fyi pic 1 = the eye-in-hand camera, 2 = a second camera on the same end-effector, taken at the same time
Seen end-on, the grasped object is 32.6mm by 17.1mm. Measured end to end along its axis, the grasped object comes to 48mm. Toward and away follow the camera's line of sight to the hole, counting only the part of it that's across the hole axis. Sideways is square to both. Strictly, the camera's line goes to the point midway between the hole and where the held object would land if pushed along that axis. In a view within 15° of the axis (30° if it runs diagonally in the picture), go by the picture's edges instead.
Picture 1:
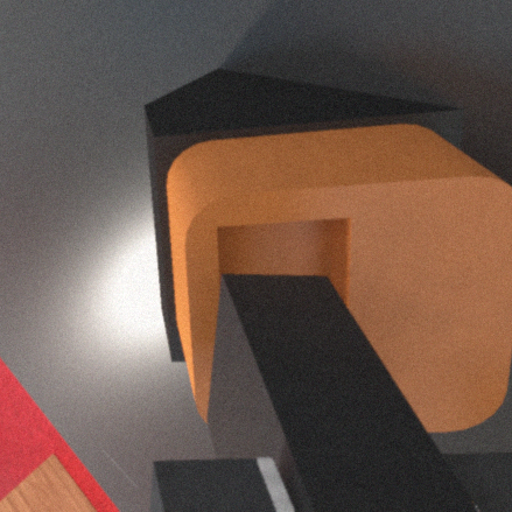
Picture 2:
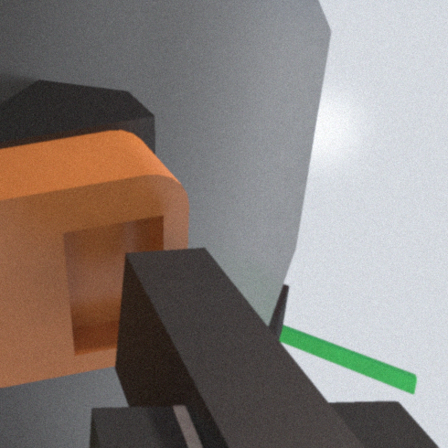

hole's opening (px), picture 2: (116, 289)
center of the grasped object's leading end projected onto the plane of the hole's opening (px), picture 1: (249, 316)
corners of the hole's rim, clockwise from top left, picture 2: (62, 232), (163, 215), (163, 339), (74, 356)
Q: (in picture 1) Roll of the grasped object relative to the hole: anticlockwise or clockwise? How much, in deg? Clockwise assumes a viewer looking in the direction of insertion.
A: clockwise, 7 degrees
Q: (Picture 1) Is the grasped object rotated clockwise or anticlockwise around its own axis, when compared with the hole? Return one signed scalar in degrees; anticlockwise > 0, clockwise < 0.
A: -7
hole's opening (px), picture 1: (284, 311)
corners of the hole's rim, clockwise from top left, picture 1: (216, 227), (351, 217), (346, 390), (224, 394)
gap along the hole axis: 0.0076 m
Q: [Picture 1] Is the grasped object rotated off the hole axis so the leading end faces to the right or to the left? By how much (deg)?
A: left, 1 degree
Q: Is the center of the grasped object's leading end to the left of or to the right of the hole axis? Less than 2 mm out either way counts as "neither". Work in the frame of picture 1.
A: left
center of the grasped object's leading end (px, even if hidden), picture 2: (155, 307)
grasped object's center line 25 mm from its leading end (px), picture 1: (320, 491)
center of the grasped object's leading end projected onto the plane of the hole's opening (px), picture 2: (142, 282)
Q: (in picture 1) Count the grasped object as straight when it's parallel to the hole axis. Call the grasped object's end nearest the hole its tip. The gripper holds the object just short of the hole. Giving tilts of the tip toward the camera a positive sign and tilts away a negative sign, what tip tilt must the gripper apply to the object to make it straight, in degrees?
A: -2°
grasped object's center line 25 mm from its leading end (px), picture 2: (215, 419)
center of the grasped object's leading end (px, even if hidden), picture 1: (261, 347)
